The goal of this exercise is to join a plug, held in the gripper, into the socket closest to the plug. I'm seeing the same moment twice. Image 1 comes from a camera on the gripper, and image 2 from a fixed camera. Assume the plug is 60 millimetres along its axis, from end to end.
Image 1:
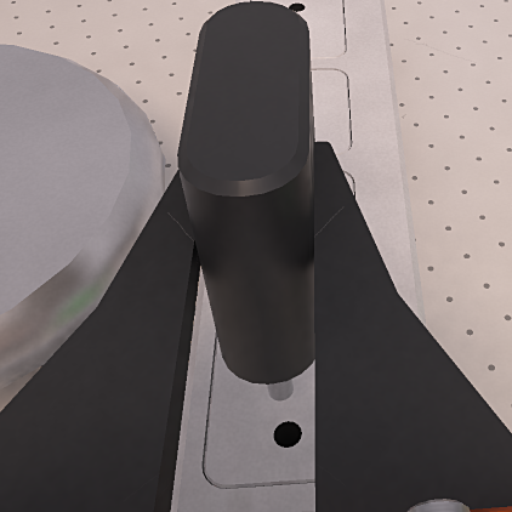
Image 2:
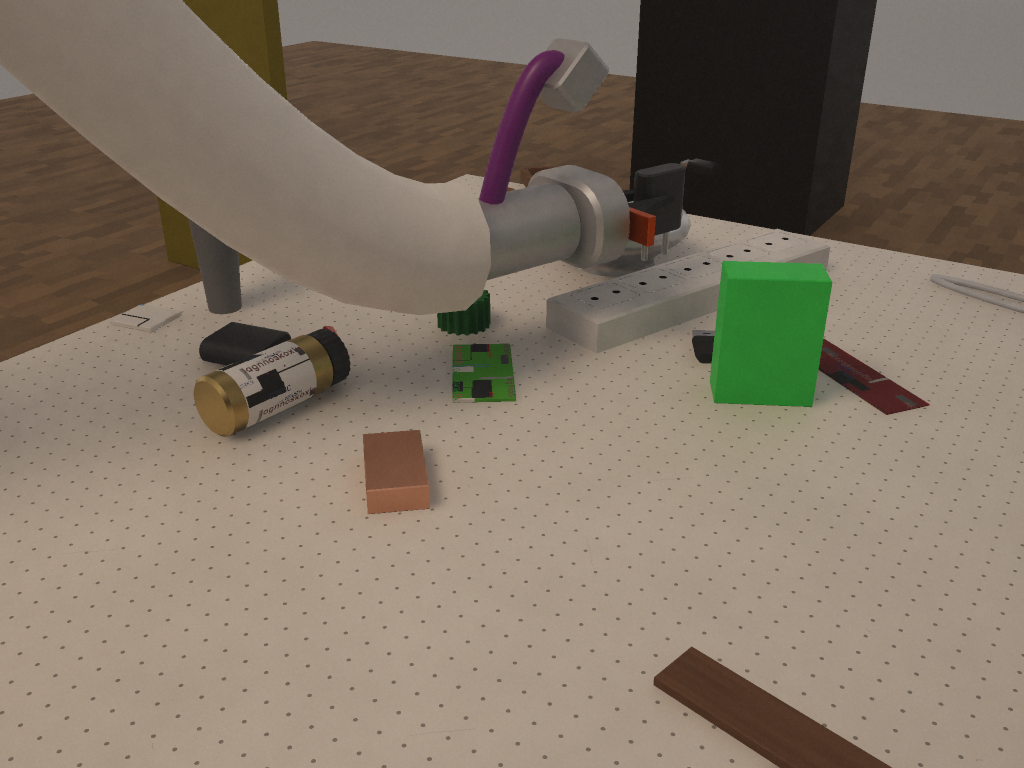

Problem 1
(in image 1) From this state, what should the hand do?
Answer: It's lined up and straight, so guide it straight in.
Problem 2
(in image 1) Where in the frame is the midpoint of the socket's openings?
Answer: (288, 389)
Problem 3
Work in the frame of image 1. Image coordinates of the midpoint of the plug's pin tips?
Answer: (282, 344)
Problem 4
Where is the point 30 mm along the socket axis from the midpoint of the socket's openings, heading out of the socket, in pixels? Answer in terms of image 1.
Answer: (277, 297)
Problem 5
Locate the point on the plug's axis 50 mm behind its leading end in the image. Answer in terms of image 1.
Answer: (256, 136)
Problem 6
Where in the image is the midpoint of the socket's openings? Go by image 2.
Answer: (653, 280)
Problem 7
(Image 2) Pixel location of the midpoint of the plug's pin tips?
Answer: (654, 257)
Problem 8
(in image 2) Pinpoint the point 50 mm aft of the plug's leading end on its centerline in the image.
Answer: (659, 183)
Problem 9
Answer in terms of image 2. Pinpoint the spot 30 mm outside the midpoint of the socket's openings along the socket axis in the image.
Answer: (656, 237)
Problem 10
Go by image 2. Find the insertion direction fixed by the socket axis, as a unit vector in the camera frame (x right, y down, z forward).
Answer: [0.00, 0.89, 0.46]
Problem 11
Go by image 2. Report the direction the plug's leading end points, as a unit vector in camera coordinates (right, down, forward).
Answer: [0.00, 0.89, 0.46]
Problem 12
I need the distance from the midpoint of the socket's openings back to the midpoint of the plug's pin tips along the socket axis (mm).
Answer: 16.6 mm
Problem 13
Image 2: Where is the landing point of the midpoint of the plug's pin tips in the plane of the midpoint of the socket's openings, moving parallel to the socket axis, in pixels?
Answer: (652, 280)
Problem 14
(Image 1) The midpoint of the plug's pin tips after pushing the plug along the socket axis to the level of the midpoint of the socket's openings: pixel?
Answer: (288, 391)
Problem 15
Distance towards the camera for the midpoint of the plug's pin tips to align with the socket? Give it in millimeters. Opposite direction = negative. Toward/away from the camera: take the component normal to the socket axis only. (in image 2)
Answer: -0.3
